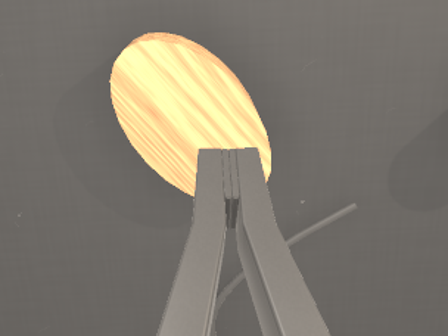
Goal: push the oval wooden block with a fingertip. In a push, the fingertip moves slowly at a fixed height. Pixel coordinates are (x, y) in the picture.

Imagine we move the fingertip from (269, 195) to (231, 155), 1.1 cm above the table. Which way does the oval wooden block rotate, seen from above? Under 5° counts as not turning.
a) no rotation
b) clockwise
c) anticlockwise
a
